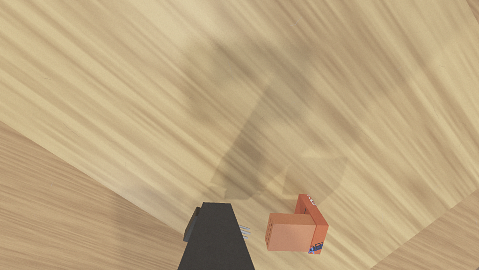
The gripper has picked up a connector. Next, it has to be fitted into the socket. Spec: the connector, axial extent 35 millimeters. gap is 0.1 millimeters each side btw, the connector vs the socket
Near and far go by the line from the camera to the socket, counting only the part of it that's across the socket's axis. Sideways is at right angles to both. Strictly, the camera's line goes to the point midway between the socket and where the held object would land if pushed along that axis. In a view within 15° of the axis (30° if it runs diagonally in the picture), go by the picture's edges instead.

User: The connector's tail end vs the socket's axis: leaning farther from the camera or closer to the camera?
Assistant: closer

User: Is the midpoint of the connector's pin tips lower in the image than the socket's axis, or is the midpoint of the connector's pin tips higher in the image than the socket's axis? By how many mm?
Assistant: 5.0 mm lower

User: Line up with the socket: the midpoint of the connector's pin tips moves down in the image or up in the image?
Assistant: up

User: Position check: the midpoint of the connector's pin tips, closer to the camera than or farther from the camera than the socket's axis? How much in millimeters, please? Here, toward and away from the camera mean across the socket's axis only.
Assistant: Hard to tell from this view: somewhere between 3.0 mm closer and 7.0 mm farther. A closer look or another angle would help.

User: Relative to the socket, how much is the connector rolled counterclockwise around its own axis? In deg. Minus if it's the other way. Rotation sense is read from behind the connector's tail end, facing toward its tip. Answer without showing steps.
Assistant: 0

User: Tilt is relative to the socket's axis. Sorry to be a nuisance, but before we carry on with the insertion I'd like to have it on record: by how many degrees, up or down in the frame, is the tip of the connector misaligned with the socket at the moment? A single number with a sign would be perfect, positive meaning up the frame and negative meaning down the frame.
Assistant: -13°

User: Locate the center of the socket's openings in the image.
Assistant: (268, 231)

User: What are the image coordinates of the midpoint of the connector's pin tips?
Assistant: (244, 240)

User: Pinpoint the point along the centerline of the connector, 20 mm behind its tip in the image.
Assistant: (213, 230)

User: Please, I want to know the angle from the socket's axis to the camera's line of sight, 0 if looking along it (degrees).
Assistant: 75

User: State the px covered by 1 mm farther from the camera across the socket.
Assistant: 0.4

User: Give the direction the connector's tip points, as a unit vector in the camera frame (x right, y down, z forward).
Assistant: [0.90, 0.38, 0.23]

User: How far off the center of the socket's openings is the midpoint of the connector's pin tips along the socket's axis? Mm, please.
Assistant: 13.9 mm

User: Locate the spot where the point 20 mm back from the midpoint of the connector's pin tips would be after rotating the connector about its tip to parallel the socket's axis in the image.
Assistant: (211, 239)

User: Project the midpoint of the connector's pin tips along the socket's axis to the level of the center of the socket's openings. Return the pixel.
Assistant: (266, 240)

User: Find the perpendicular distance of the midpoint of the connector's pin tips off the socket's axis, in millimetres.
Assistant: 7.1
